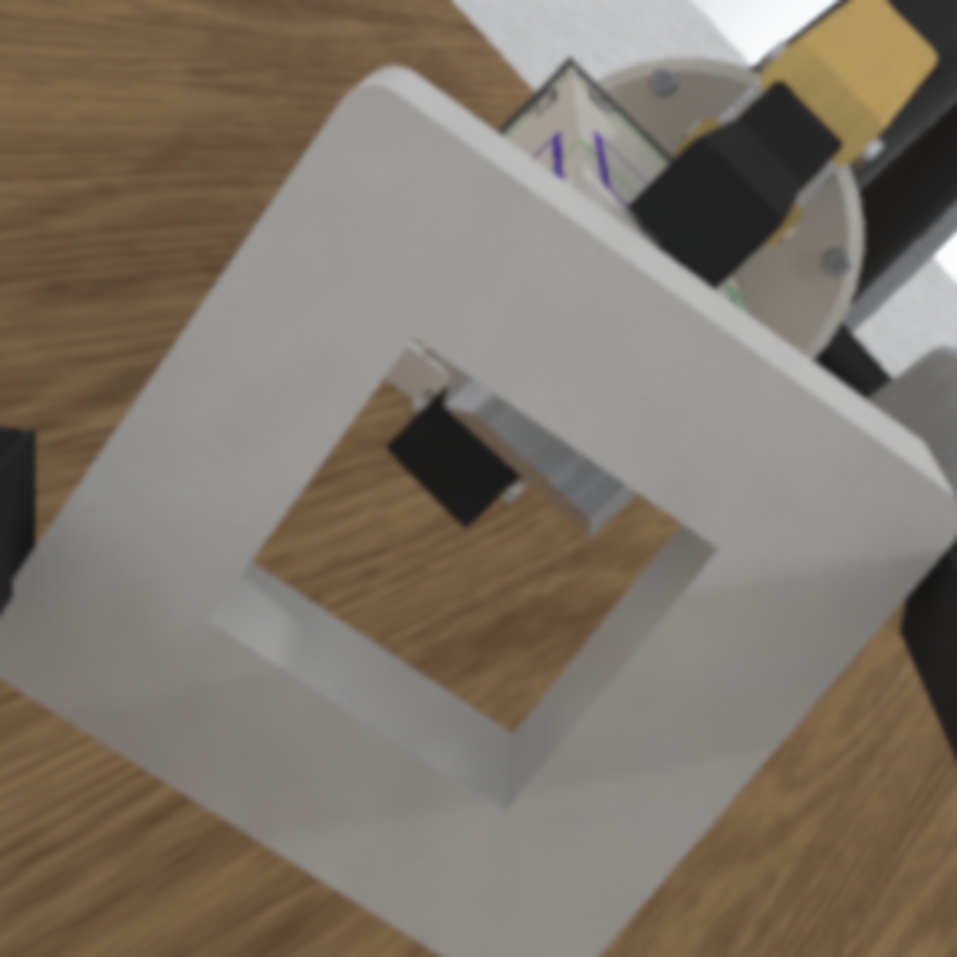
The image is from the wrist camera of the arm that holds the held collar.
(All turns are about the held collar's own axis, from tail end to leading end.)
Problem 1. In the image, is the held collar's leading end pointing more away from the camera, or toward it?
away

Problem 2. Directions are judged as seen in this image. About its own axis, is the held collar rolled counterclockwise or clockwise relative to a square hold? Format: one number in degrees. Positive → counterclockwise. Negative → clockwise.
-30.5

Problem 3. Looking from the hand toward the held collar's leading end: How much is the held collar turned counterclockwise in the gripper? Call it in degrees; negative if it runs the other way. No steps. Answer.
-30.5

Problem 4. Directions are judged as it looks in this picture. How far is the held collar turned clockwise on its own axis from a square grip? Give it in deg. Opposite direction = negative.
30.5
